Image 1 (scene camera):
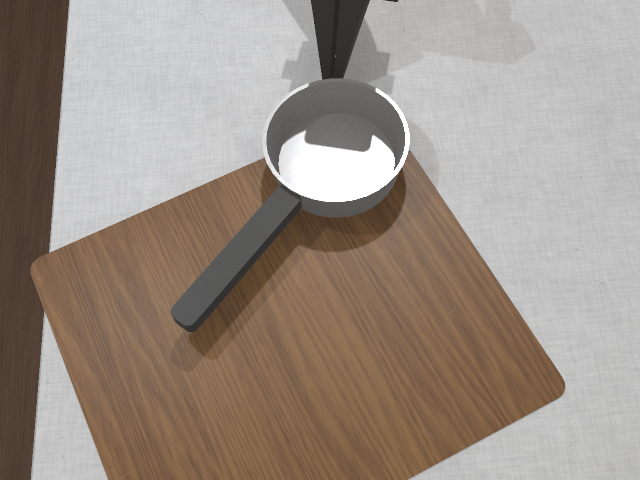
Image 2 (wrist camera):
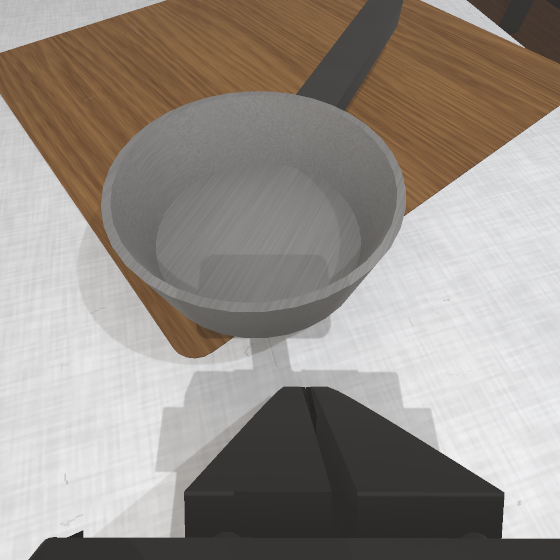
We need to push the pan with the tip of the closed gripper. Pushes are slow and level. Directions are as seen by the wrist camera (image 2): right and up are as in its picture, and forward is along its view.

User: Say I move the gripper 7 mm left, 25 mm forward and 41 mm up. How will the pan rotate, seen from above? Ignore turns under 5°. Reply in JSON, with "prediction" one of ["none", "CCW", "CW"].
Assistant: {"prediction": "none"}

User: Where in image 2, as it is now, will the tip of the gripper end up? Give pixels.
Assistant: [285, 291]

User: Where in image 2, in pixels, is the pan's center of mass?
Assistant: [270, 199]
